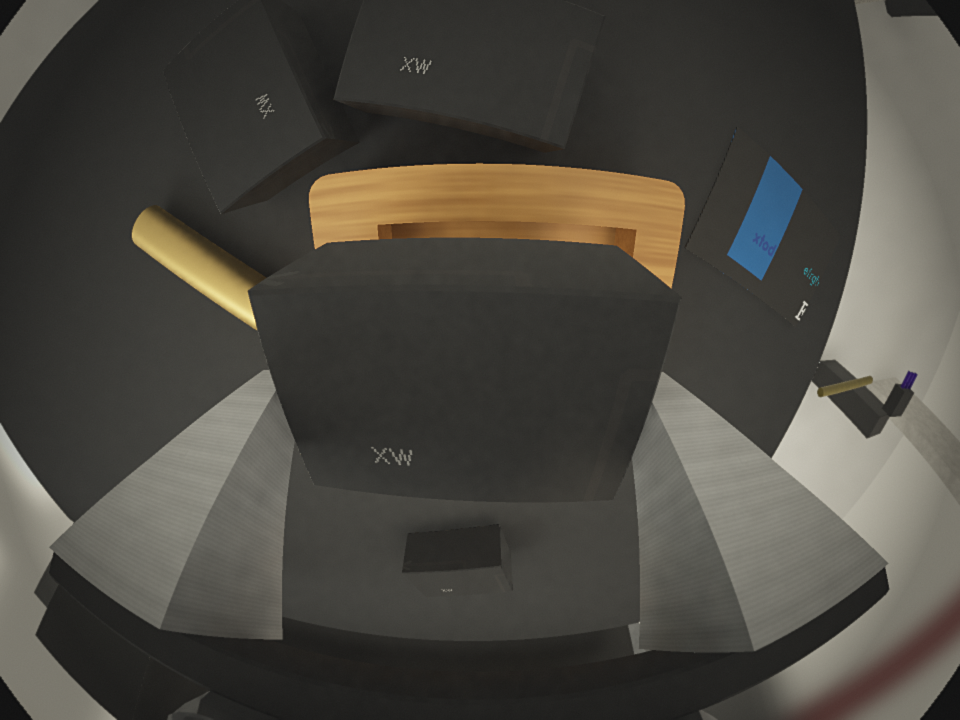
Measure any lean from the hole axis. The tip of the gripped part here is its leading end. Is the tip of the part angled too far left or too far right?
Too far right

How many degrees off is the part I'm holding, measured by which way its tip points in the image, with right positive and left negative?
3°

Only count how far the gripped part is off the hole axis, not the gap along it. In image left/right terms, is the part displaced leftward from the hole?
Yes

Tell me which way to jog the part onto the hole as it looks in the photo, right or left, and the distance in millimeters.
Right, 9.6 millimeters

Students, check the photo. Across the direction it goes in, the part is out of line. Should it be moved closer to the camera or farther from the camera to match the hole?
Farther

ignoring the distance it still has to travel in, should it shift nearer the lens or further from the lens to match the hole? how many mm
further from the lens, 4.0 mm
